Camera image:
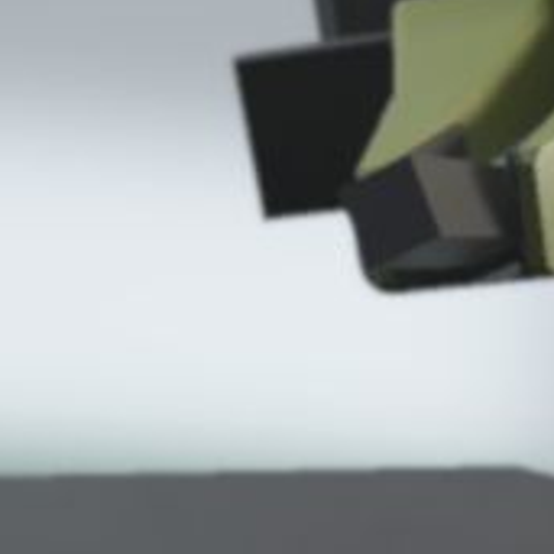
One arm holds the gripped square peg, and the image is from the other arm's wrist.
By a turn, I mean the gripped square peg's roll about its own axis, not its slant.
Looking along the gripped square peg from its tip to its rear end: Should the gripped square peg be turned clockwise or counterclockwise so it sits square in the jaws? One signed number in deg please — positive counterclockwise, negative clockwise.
-17.5
